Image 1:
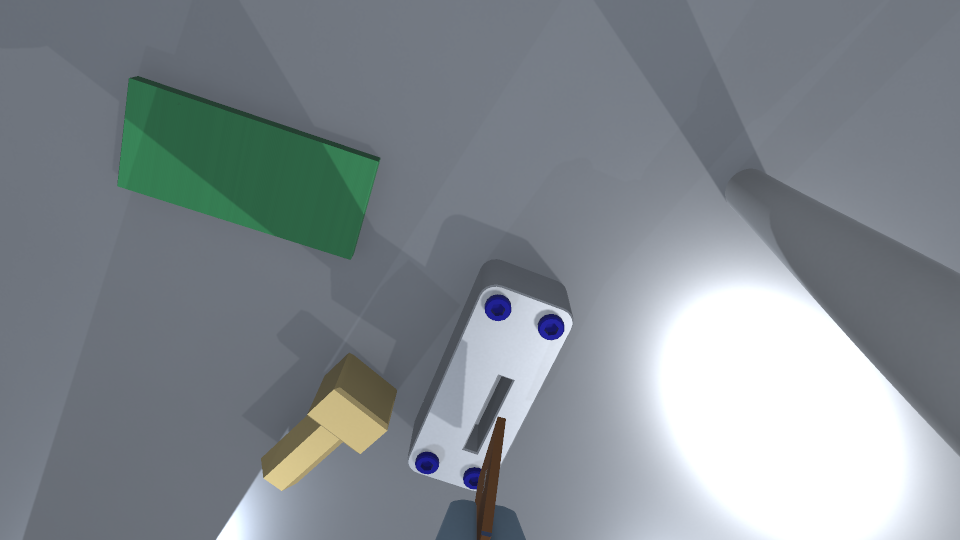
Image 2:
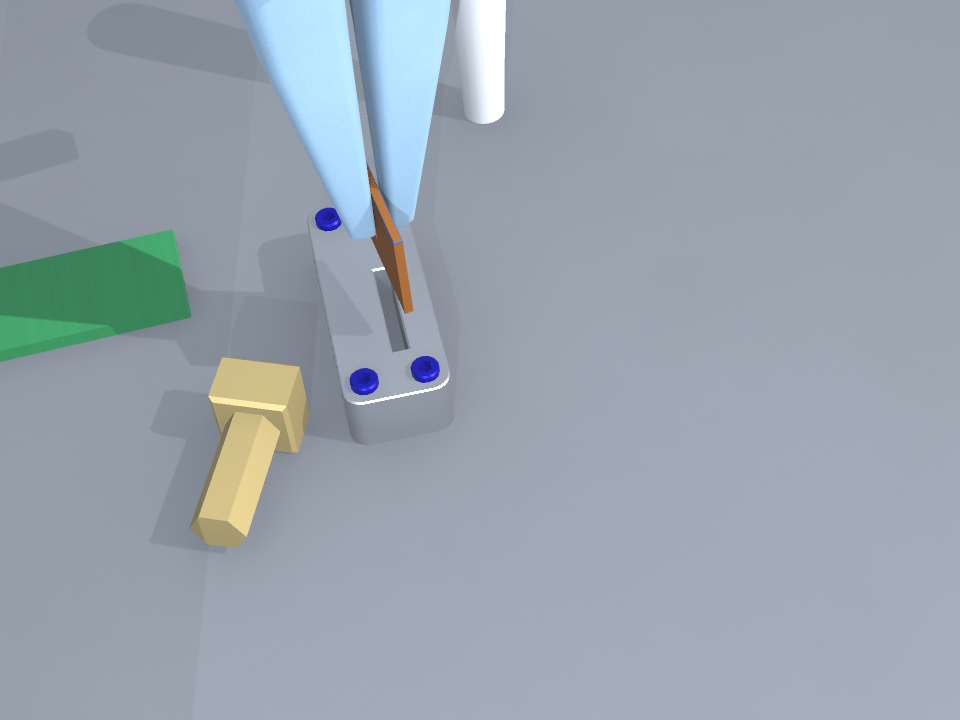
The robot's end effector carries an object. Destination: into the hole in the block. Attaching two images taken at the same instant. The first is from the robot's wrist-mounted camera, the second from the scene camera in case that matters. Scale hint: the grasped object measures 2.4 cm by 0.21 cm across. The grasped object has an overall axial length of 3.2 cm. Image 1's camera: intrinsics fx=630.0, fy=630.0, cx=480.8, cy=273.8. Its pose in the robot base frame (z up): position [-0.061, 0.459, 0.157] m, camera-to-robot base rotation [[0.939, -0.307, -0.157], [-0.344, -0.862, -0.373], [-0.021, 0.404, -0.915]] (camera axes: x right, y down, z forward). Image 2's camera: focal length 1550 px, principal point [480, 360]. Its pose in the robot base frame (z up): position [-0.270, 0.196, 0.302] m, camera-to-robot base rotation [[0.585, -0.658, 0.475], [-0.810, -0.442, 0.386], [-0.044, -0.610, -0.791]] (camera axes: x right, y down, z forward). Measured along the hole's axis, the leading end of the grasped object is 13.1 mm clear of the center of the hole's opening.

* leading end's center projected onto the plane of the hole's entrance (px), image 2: [395, 307]
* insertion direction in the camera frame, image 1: [0.02, -0.40, 0.91]
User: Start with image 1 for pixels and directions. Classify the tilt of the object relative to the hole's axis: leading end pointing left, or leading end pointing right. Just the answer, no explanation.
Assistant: right
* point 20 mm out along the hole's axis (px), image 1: [486, 466]
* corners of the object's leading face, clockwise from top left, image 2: [368, 231], [376, 228], [413, 311], [405, 314]
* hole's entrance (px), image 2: [390, 308]
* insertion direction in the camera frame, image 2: [0.04, 0.61, 0.79]
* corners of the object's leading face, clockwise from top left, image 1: [497, 415], [506, 417], [486, 479], [478, 477]
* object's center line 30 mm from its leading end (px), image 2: [378, 202]
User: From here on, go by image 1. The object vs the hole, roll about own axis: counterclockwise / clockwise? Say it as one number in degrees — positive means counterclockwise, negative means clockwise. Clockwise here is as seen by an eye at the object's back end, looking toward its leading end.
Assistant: 10
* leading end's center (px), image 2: [390, 271]
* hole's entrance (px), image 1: [487, 415]
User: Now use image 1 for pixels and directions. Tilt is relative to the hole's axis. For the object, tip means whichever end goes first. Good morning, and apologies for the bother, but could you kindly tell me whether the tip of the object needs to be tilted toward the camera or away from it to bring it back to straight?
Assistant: Away
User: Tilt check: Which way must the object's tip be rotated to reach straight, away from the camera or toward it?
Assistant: The tip must be rotated 10° away from the camera.
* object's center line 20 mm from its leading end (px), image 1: [481, 518]
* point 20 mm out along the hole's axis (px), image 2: [382, 252]
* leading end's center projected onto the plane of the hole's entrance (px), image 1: [492, 417]
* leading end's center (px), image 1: [491, 449]
